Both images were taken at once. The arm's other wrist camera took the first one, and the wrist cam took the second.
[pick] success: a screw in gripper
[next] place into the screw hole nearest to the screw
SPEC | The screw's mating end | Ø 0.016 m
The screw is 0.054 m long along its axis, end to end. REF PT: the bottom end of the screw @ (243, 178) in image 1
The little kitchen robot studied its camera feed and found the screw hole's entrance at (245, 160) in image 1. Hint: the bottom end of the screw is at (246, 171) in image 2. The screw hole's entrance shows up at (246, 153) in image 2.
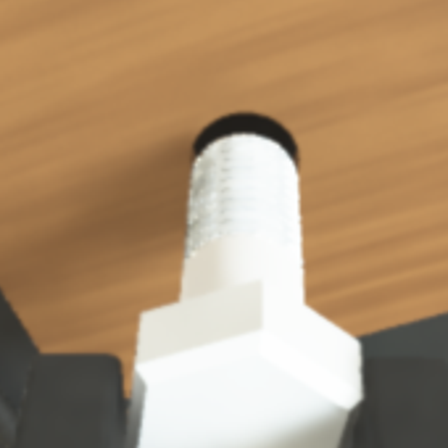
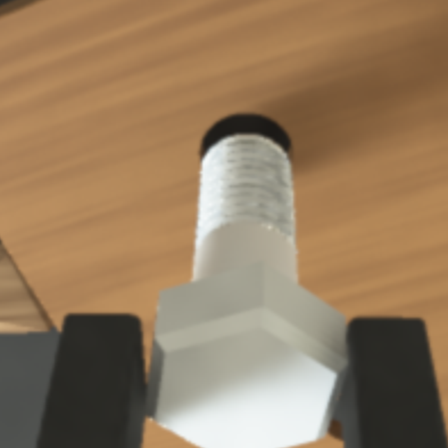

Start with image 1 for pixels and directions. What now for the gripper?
It's lined up and straight, so guide it straight in.
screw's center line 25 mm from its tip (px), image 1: (242, 280)
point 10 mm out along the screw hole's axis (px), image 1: (244, 195)
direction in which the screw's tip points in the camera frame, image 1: [-0.01, -0.65, 0.76]
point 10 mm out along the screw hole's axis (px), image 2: (245, 184)
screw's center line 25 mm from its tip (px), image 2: (245, 260)
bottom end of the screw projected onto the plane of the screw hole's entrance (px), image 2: (247, 154)
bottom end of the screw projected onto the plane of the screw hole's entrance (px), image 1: (244, 159)
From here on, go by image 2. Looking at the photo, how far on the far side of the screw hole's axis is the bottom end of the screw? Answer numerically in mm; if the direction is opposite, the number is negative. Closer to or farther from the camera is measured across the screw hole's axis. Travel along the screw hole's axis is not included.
0.2
